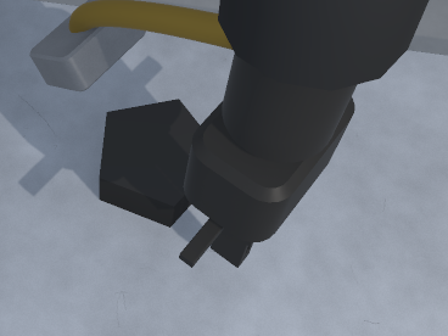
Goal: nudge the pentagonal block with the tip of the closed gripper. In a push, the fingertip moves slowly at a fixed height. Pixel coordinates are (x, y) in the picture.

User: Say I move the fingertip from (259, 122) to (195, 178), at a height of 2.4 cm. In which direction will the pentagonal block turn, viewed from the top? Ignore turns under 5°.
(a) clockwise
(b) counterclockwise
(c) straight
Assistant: a
